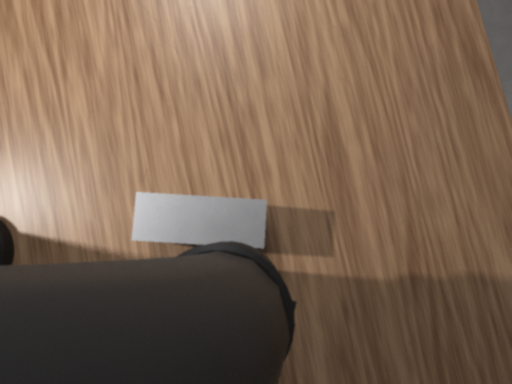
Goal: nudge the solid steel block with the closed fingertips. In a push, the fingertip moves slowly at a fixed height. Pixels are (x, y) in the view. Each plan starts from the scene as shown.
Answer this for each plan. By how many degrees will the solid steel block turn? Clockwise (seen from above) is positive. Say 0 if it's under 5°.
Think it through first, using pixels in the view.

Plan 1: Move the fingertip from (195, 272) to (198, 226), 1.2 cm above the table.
Center of mass: (204, 221)
Looking along the push, its line passes 0.8 cm left of the center of mass.
Pushing on the left turns it clockwise.
Answer: 11

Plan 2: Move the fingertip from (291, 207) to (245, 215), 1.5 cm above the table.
Center of mass: (204, 221)
Looking along the push, its line passes 0.1 cm left of the center of mass.
That leaves almost no lever to turn it.
Answer: 0

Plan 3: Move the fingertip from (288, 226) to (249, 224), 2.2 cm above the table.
Center of mass: (204, 221)
The line of the push goes through the center of mass.
That leaves almost no lever to turn it.
Answer: 0

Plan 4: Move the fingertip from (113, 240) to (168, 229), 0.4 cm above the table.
Center of mass: (204, 221)
The line of the push goes through the center of mass.
That leaves almost no lever to turn it.
Answer: 0
